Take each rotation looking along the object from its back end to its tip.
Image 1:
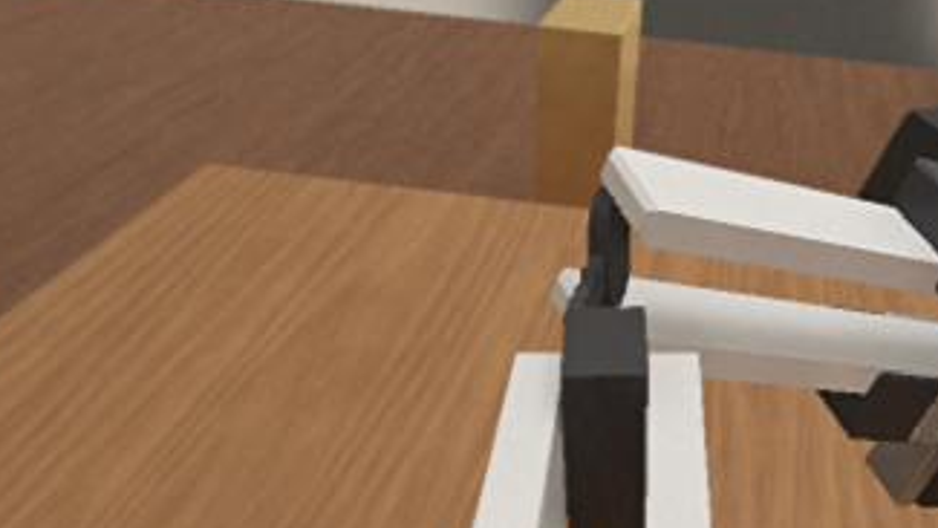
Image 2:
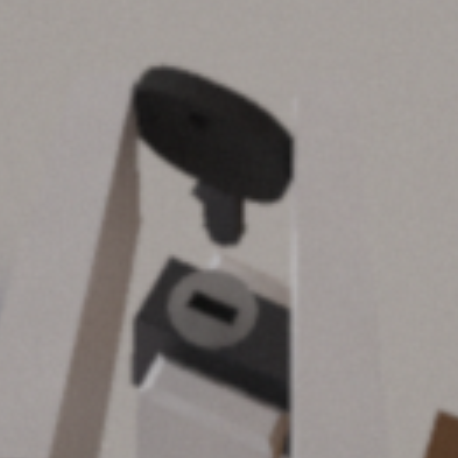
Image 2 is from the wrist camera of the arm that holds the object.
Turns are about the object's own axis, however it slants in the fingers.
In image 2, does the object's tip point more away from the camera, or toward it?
Away

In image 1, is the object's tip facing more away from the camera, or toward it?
Toward

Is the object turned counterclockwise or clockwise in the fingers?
Clockwise
